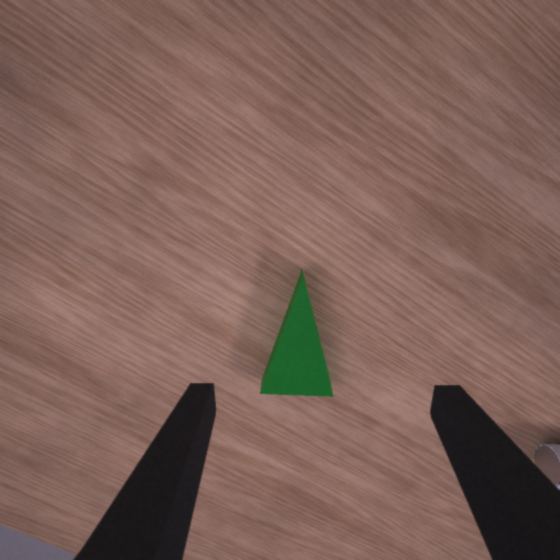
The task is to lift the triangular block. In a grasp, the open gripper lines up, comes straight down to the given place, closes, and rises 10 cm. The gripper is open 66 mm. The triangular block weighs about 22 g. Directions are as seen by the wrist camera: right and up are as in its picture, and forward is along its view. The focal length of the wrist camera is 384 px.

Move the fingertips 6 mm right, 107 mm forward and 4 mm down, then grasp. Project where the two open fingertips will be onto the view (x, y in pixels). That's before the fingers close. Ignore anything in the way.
(256, 348) and (369, 348)

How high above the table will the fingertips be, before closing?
9 mm

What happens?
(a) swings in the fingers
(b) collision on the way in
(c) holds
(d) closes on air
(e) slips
c

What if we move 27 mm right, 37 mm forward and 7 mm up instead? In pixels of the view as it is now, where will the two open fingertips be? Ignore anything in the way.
(298, 351) and (463, 352)

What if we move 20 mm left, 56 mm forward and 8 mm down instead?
(191, 375) and (337, 377)

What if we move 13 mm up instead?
(215, 352) and (432, 354)

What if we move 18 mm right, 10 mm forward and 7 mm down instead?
(274, 406) and (475, 408)

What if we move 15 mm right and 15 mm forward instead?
(266, 383) and (459, 385)

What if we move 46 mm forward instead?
(233, 363) and (388, 364)

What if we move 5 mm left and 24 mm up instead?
(199, 316) and (416, 317)
